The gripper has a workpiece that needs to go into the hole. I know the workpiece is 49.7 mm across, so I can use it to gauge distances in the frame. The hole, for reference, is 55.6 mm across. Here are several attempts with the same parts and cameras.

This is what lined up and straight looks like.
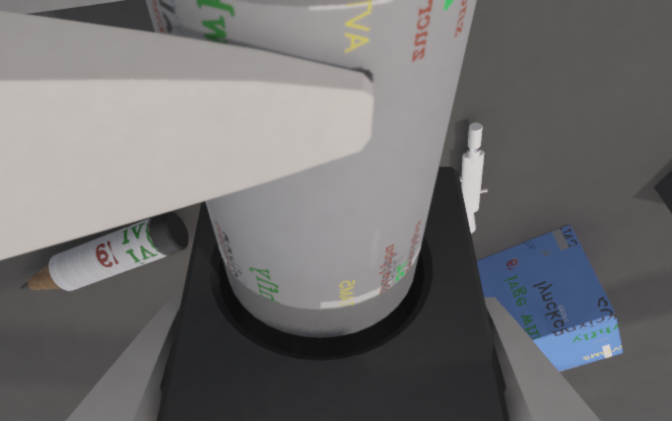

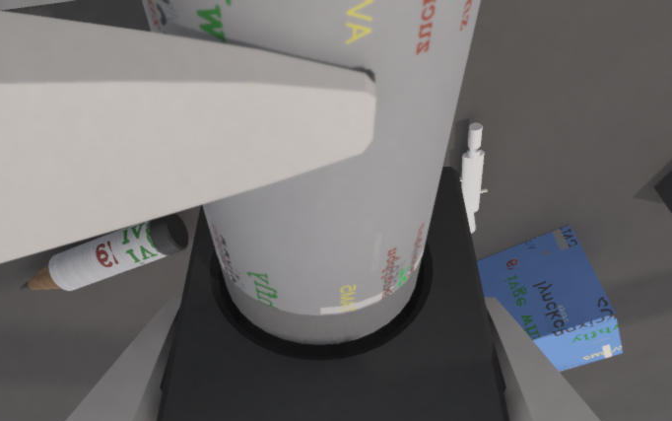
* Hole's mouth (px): [321, 260]
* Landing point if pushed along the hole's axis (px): [321, 269]
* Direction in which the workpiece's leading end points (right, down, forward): [0.00, 0.58, 0.82]

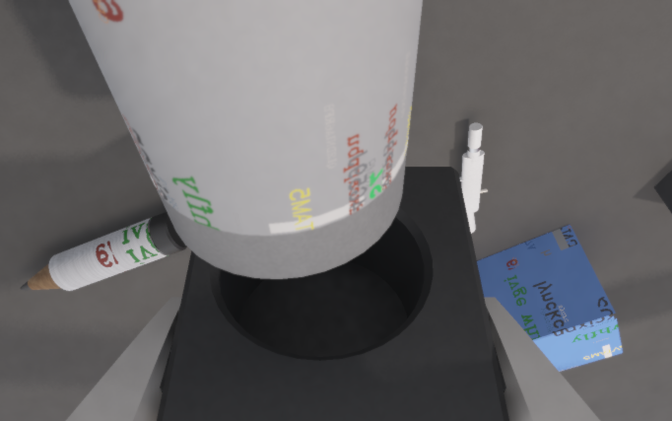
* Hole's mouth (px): [321, 260]
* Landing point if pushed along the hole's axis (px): [295, 270]
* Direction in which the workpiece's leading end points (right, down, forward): [0.04, 0.55, 0.83]

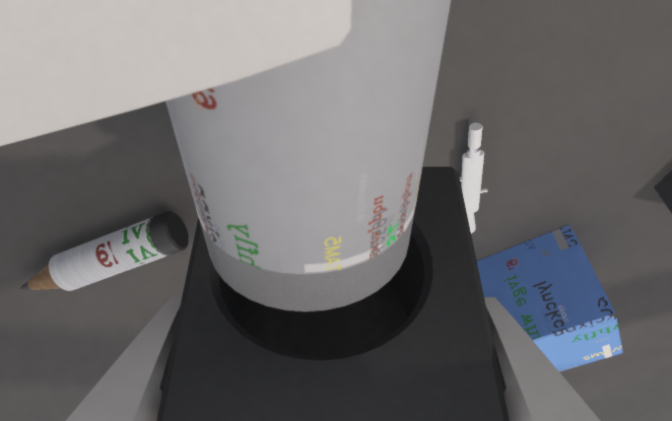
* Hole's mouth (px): [321, 260]
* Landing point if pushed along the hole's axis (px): [310, 260]
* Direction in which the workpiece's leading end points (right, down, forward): [0.00, 0.62, 0.78]

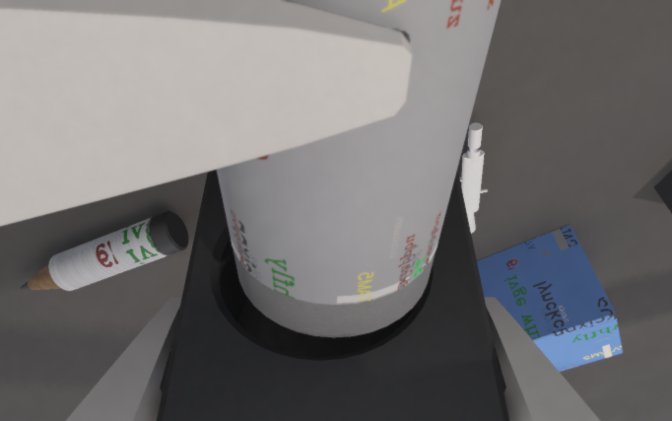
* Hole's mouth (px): [321, 260]
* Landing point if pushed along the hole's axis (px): [333, 266]
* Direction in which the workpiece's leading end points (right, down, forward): [-0.02, 0.62, 0.79]

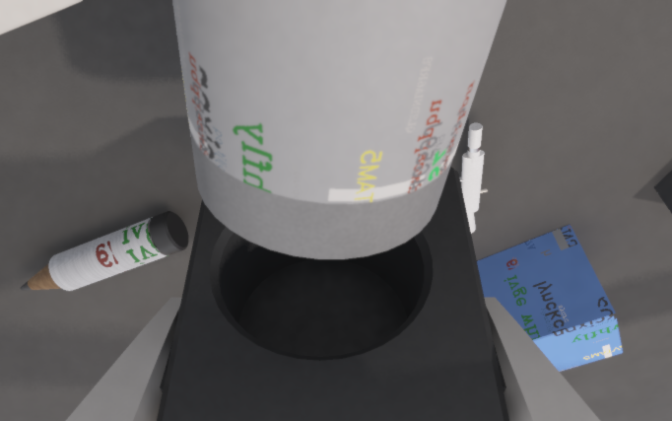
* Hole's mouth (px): [321, 260]
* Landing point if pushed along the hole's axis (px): [322, 273]
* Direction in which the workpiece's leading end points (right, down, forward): [-0.10, 0.64, 0.76]
